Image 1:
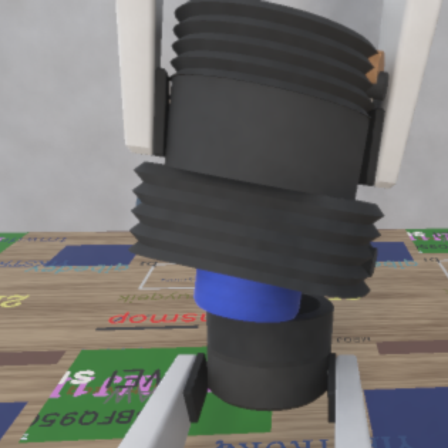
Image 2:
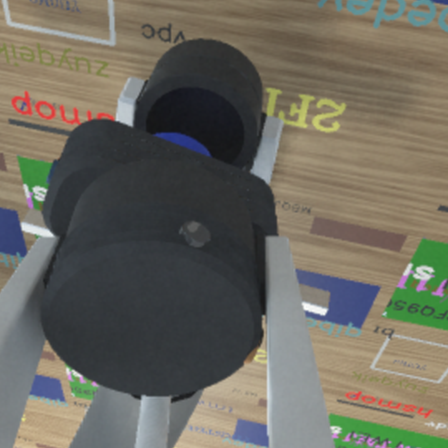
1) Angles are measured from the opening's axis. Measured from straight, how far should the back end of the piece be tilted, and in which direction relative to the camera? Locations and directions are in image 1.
2°, toward the camera

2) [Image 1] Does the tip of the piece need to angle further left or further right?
Further right

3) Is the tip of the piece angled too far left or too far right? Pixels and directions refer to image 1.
Too far left

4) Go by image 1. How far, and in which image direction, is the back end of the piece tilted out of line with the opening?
7° to the right

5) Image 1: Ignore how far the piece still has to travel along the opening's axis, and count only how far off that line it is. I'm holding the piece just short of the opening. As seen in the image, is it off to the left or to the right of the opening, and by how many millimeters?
To the left, 6 mm

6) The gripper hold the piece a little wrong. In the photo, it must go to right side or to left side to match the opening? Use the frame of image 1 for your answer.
Right side

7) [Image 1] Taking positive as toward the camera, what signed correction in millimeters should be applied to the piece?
-12 mm

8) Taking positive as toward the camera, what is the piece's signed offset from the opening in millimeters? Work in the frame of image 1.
+12 mm
